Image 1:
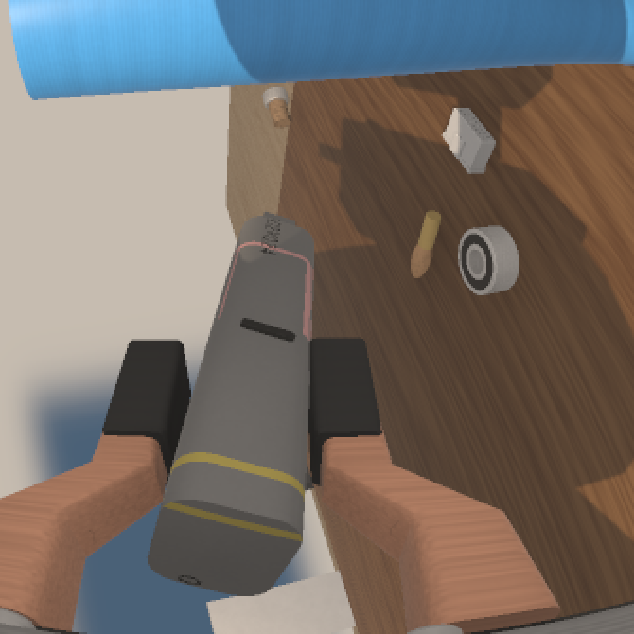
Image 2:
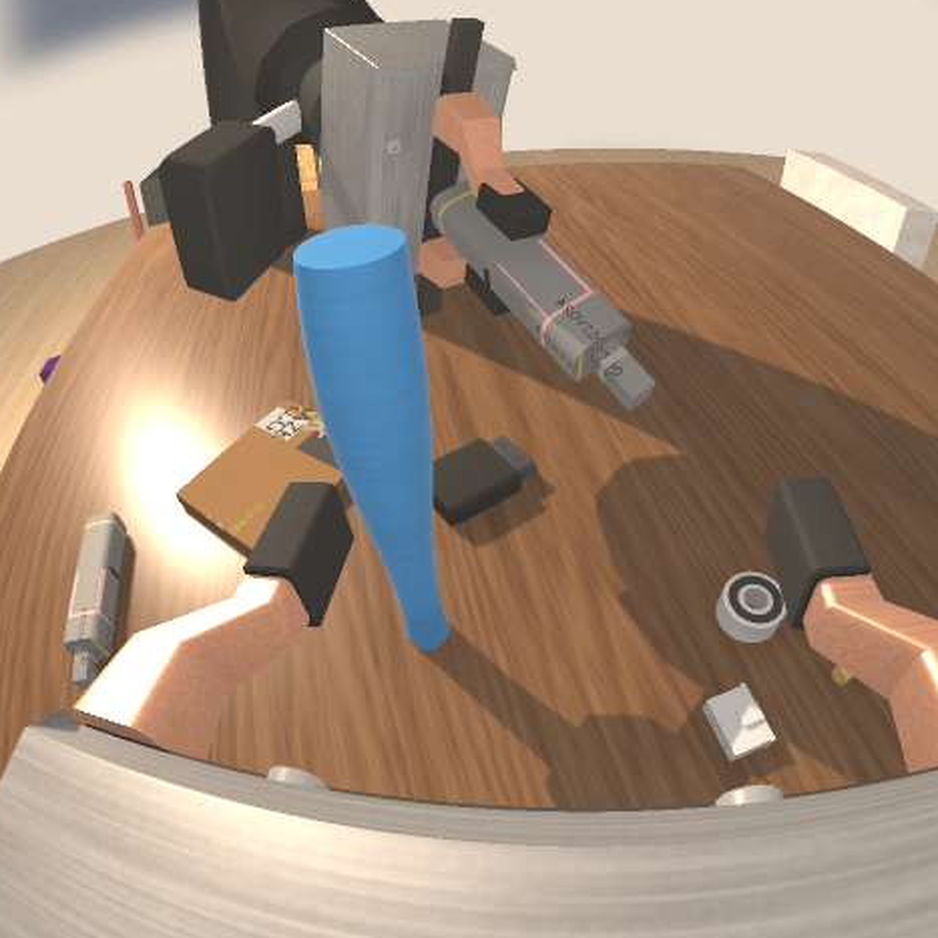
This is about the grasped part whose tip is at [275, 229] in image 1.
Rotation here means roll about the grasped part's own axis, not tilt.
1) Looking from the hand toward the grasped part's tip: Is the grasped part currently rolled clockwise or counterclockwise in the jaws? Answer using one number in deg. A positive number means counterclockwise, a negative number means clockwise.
-18
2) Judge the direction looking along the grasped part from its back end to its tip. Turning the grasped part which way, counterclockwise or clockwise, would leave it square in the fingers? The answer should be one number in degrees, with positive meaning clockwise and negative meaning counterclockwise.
-18
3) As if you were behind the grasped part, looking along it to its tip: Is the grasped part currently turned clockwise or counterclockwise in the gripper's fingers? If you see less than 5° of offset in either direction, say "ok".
clockwise
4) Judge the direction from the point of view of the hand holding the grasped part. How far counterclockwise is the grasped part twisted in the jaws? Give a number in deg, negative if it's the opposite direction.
-18
